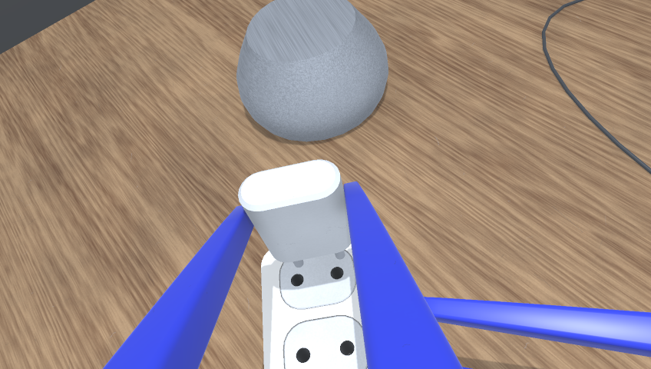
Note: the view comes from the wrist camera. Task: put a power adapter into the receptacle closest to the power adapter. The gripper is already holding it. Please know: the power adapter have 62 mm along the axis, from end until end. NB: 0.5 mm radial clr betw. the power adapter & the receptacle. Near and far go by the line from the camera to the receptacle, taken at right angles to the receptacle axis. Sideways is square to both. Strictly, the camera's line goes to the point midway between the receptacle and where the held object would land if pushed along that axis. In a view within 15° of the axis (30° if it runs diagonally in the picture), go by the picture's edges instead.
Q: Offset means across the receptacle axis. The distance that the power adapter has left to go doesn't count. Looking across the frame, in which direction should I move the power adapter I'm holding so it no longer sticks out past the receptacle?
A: To the left.
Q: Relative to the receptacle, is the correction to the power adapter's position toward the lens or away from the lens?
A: Toward the lens
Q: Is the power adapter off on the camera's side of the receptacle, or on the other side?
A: the other side
